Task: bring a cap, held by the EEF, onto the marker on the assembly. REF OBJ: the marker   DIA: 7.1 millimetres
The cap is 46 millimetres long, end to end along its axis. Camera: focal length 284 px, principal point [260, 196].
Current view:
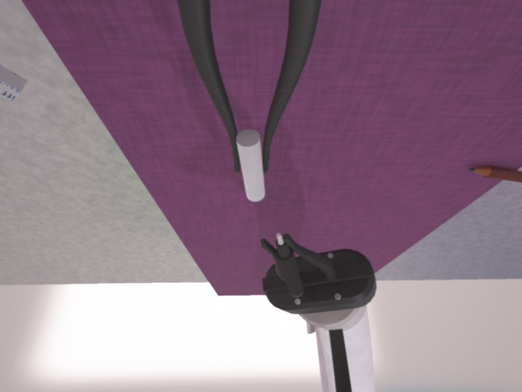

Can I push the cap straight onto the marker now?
No. Swing the cap's tail end 7.0 deg left and 6.6 deg to the far side, pivoting on its leading end. Move the cap 4.7 mm right and 24.6 mm to the near side. Then slide it straight on.
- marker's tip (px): [278, 234]
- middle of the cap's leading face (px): [255, 194]
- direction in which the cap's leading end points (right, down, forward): [0.06, 0.54, 0.84]
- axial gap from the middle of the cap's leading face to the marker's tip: 10.8 mm
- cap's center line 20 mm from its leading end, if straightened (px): [247, 171]
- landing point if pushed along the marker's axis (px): [259, 204]
